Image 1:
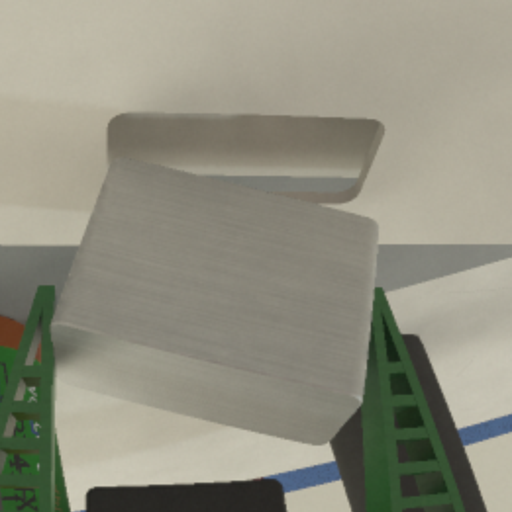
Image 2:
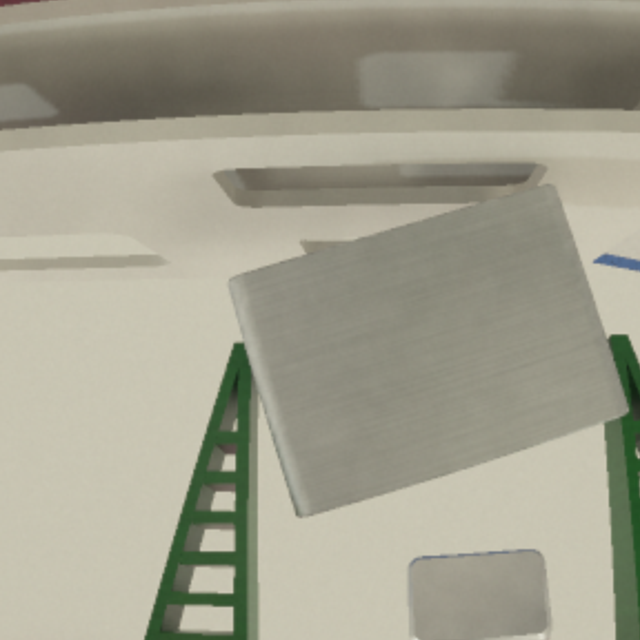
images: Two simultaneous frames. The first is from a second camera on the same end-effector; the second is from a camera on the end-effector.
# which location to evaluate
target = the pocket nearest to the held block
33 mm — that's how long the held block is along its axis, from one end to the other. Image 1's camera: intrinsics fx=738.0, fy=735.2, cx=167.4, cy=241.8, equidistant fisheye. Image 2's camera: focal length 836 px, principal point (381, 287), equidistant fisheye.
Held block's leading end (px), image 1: (237, 225)
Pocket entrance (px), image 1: (243, 161)
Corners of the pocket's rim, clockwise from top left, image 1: (107, 112), (390, 119), (354, 204), (107, 202)
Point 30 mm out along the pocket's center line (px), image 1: (263, 308)
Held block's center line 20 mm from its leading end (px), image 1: (215, 321)
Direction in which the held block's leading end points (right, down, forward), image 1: [0.23, -0.79, 0.57]
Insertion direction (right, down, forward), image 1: [-0.05, -0.82, 0.57]
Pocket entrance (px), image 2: (380, 186)
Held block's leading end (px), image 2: (391, 243)
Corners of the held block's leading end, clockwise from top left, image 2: (223, 278), (558, 179), (528, 216), (247, 299)
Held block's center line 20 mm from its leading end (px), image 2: (433, 376)
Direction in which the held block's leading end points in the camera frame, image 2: [-0.29, -0.95, 0.13]
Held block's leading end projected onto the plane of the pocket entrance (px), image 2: (390, 176)
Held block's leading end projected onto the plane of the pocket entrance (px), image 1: (231, 181)
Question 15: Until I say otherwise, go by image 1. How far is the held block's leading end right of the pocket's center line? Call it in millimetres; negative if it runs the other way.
-2.6
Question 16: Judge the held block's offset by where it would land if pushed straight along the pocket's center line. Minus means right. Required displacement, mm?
-2.6 mm
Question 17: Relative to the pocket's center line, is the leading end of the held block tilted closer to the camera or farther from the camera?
Farther
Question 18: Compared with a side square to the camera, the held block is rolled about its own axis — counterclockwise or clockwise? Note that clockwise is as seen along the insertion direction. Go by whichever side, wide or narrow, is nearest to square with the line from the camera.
Clockwise
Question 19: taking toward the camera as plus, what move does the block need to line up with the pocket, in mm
+5.1 mm
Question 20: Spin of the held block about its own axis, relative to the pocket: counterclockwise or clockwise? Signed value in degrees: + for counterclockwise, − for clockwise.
-1
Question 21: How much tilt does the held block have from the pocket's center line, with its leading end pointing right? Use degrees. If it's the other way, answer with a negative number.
15
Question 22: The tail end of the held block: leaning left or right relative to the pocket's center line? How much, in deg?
15° left
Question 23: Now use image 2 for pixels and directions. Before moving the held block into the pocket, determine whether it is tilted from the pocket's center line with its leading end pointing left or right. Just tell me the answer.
Left
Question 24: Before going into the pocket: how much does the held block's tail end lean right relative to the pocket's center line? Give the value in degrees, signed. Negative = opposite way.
16
